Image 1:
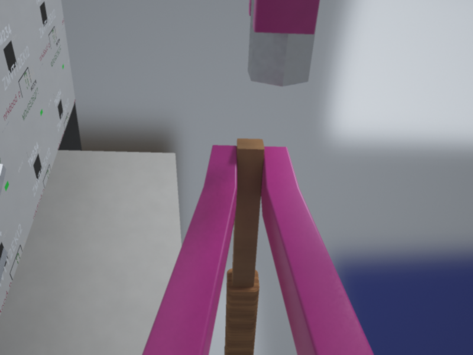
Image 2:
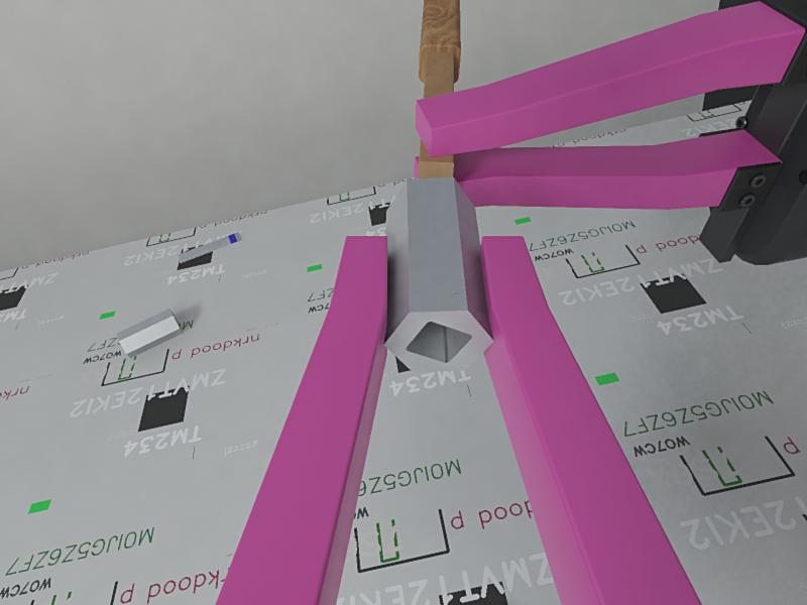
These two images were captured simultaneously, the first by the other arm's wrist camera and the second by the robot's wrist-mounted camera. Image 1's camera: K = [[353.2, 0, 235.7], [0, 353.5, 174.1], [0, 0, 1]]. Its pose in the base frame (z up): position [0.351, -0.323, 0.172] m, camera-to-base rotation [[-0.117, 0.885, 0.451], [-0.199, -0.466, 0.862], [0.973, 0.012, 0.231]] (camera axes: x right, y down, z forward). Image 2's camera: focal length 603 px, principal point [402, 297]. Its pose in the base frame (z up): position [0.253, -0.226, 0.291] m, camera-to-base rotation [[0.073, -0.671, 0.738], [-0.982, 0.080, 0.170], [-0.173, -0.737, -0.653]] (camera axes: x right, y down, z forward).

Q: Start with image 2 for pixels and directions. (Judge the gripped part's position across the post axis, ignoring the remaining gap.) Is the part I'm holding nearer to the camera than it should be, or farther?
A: It's nearer than it should be.

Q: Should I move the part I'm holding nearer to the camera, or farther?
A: I should move it farther.

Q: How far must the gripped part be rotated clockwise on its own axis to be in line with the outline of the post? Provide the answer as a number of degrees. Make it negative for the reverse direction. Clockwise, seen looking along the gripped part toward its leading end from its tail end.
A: -27

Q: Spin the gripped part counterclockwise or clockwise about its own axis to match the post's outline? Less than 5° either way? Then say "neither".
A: Counterclockwise

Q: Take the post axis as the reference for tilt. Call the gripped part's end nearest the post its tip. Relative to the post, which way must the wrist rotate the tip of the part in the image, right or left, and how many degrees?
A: Right, 4 degrees

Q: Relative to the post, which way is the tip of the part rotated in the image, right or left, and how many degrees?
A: Left, 4 degrees
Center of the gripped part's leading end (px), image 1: [276, 76]
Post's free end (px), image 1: [250, 143]
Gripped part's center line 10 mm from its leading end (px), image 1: [279, 45]
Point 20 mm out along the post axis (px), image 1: [253, 87]
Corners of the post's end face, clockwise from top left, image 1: [236, 138], [262, 138], [264, 149], [237, 148]
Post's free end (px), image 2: [435, 176]
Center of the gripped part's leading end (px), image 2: [430, 209]
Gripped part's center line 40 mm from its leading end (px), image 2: [438, 339]
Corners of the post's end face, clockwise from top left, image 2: [418, 161], [454, 162], [451, 191], [417, 189]
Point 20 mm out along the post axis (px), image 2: [433, 223]
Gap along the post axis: 23.6 mm
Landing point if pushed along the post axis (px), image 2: [432, 152]
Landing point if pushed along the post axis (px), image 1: [271, 143]
